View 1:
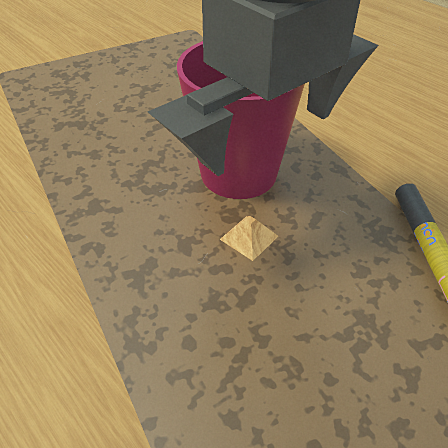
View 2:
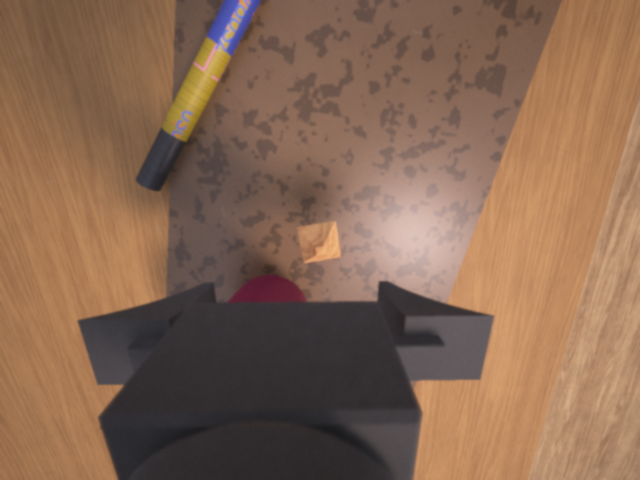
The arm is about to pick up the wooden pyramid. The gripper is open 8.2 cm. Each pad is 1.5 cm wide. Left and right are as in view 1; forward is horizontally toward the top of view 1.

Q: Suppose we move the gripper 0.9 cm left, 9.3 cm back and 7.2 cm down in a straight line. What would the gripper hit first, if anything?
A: Nothing
